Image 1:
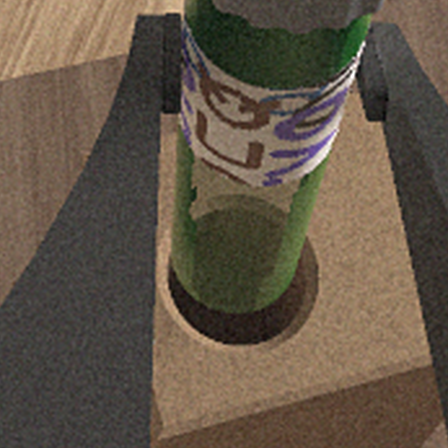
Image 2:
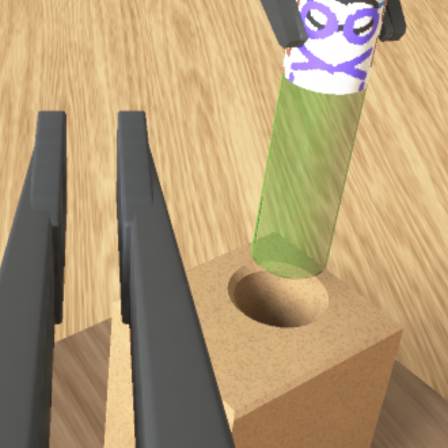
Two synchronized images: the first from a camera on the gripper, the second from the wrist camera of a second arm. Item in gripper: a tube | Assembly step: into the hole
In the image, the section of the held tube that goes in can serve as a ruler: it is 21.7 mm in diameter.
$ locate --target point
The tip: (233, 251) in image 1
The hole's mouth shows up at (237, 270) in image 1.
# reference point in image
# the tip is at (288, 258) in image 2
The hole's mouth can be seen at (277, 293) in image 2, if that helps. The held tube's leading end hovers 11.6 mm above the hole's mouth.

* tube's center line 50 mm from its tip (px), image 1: (254, 132)
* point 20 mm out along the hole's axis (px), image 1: (251, 225)
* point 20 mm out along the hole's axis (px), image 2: (287, 239)
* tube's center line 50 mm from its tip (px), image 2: (319, 102)
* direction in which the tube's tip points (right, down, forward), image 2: [-0.06, 0.86, 0.51]
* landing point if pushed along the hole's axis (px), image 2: (282, 289)
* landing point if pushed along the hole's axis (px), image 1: (226, 276)

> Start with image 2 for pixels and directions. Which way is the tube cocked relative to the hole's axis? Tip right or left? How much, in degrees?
left, 0.7°

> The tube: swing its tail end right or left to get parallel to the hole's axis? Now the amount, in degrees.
left, 0.7°

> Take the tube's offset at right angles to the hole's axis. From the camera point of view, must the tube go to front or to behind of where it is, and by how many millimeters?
To front, 2 mm

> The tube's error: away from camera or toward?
Away from the camera.

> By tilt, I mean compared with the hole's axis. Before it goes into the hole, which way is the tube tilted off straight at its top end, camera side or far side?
Far side

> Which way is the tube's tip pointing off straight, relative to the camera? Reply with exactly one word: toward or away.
toward

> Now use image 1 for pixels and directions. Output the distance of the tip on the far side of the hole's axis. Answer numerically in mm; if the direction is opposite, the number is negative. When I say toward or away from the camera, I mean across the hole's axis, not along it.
-2

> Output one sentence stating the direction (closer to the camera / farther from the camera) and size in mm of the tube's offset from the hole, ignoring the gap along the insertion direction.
The tube is 2 mm closer to the camera.

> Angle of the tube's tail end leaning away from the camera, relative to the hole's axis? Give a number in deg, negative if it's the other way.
-3.8

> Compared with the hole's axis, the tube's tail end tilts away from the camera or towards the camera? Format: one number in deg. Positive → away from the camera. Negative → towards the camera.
-3.8
